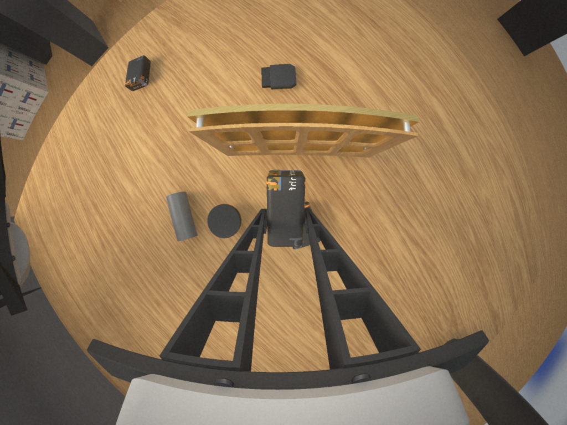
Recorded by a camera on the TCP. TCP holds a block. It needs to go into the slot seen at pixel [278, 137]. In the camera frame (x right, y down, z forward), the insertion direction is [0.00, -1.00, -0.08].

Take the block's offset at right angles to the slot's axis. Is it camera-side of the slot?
Yes.

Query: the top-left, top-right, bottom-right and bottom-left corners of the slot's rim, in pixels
(259, 131), (296, 131), (295, 142), (264, 142)

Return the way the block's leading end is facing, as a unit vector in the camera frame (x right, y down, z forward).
[0.01, -0.94, -0.33]

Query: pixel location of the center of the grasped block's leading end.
(285, 173)

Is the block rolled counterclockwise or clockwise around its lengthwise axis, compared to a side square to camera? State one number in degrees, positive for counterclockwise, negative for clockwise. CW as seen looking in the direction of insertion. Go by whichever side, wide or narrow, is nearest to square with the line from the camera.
-1

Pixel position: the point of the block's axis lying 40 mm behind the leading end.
(285, 229)

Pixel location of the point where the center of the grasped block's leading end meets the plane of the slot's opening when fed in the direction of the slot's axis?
(285, 132)

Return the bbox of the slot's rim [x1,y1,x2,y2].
[259, 131, 296, 142]

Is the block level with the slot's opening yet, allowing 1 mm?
No

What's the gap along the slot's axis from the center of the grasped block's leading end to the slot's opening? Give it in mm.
27.2 mm

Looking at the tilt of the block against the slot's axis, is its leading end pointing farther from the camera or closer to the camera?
Closer

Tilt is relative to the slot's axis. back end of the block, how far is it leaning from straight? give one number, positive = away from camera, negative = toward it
+15°

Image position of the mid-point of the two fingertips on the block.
(285, 211)
